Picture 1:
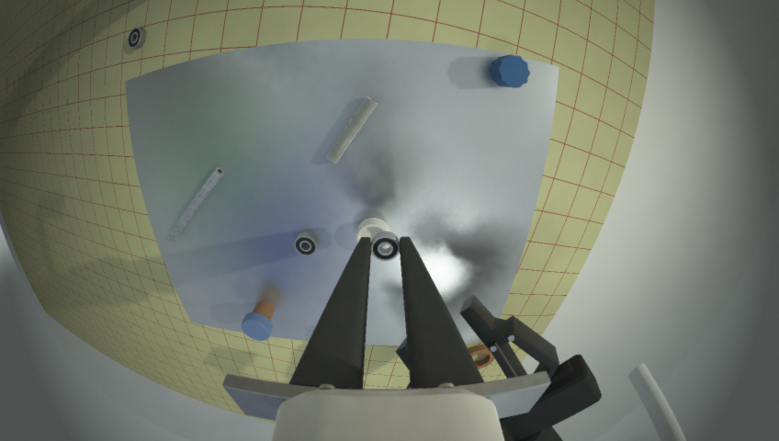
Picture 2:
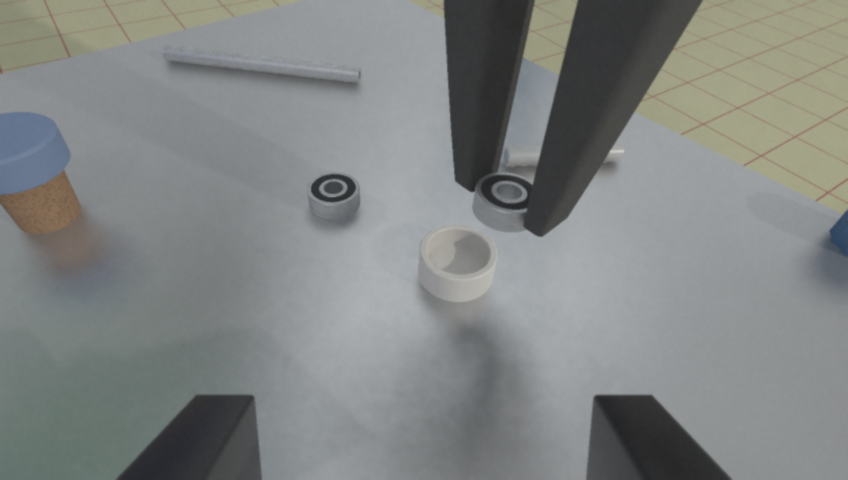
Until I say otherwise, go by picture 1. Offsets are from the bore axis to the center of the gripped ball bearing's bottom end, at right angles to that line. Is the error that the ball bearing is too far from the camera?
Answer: No
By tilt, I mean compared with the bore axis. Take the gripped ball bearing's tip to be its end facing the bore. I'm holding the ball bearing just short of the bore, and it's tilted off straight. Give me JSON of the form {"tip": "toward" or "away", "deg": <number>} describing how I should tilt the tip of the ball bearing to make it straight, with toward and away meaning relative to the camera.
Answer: {"tip": "toward", "deg": 3}
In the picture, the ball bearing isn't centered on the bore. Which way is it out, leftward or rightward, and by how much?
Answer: Rightward, 8.5 mm
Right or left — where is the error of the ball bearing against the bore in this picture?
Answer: Right
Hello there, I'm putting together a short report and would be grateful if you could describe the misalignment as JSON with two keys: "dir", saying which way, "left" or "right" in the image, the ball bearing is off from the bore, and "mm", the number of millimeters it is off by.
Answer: {"dir": "right", "mm": 8.5}
